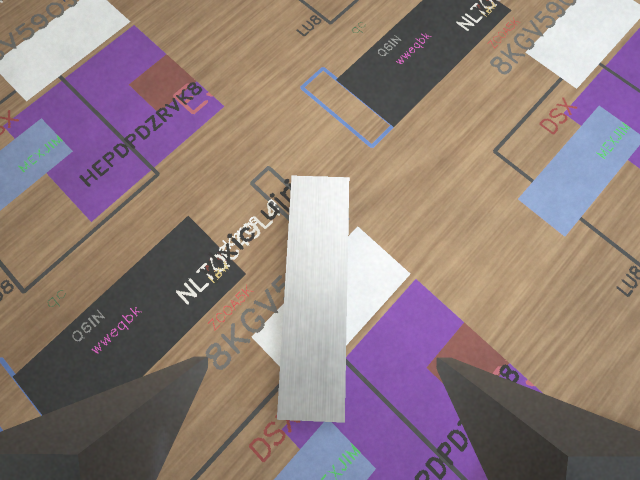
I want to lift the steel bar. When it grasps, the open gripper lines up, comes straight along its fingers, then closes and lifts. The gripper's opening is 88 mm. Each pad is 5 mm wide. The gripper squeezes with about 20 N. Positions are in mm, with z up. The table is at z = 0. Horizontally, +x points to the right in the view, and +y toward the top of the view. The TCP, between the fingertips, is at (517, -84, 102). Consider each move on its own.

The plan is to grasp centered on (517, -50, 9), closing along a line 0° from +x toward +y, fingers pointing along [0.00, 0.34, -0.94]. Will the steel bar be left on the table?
No

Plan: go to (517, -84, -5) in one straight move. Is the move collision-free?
No

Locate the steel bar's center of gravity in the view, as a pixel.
(316, 289)

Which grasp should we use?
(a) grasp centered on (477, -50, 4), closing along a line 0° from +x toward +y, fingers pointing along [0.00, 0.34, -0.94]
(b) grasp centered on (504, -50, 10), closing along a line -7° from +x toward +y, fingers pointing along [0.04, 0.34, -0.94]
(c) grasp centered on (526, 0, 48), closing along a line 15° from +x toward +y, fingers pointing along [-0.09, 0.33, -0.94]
(b)
